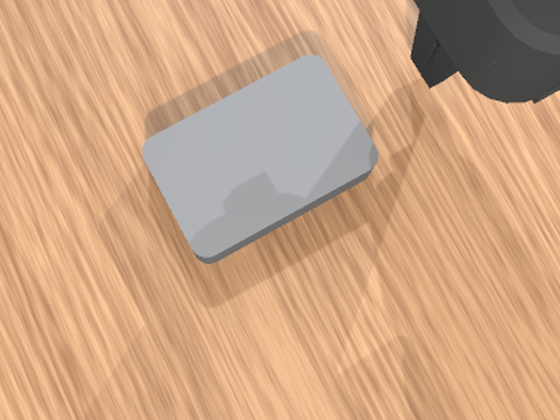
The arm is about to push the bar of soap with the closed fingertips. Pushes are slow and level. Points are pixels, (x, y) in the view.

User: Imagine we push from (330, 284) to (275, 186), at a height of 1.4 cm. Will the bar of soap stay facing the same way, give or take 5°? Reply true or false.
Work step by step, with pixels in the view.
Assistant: In the view, it goes mostly up.
The center of mass is at (259, 159).
The push's line passes through the center of mass.
Pushing up, through the center of mass, slides it with almost no turn.
Answer: true
